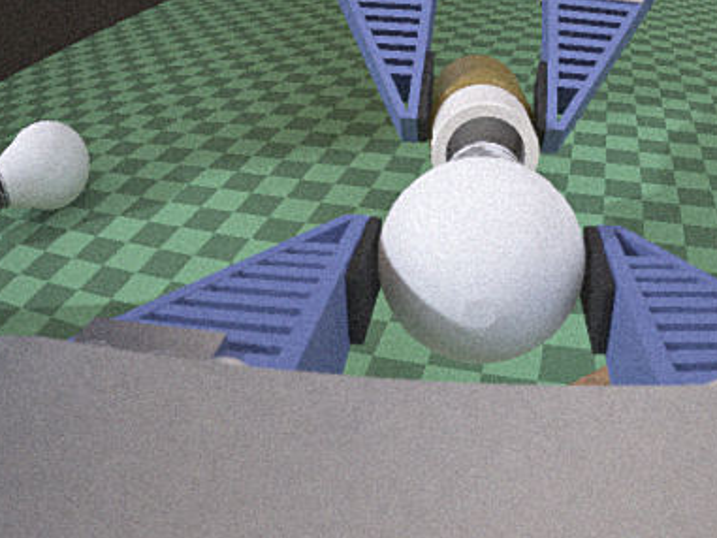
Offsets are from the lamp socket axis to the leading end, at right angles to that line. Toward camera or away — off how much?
2 mm away from the camera.
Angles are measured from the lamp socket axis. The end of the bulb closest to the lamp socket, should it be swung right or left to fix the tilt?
It should be swung left.
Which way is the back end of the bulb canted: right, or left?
It's canted left.
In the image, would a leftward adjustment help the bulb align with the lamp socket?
No
